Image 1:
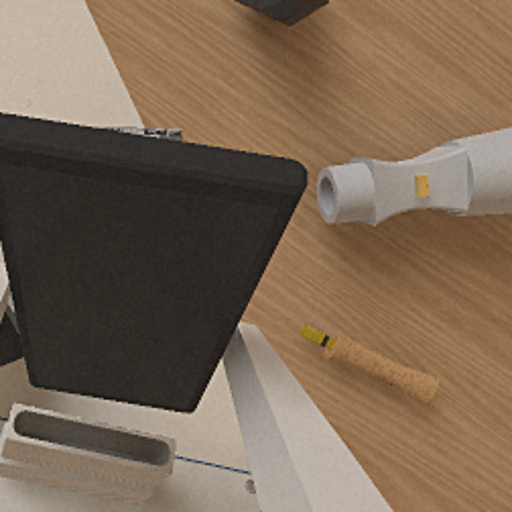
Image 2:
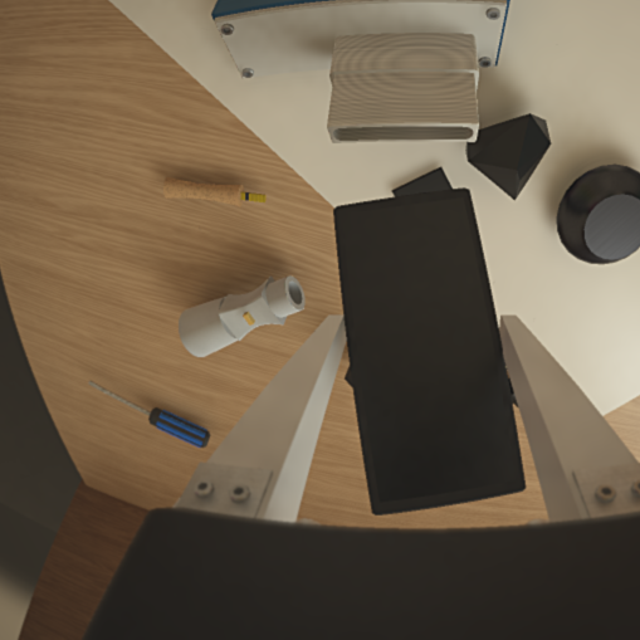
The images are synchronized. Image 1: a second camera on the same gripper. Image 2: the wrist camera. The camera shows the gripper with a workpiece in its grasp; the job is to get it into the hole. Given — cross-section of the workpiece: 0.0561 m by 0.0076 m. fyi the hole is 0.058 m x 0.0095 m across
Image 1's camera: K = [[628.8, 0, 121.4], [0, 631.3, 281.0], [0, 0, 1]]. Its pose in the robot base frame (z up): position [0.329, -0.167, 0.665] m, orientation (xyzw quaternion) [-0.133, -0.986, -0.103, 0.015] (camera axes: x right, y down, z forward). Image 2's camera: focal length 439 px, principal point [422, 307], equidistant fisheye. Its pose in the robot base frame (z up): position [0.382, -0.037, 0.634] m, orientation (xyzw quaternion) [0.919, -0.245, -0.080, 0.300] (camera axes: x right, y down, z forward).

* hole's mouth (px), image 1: [93, 438]
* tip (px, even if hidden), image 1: [112, 390]
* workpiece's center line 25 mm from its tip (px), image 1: [116, 361]
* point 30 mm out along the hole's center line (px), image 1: [109, 413]
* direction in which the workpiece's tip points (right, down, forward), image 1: [-0.06, 0.49, 0.87]
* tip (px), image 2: [401, 199]
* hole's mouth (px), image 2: [402, 133]
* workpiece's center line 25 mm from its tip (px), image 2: [410, 255]
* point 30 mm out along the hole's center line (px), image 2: [401, 196]
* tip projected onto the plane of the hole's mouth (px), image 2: [402, 145]
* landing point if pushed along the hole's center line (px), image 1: [98, 413]

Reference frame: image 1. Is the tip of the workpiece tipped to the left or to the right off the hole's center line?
right

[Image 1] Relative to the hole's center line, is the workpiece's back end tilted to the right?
no

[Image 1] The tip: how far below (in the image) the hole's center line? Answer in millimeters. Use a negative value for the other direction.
-9

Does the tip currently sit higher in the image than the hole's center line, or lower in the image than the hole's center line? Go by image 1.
higher

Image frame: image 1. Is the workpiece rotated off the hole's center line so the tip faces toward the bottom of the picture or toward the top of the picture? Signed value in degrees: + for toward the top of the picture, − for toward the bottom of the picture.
-1

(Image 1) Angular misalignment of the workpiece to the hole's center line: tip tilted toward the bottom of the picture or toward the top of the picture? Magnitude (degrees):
down, 1°
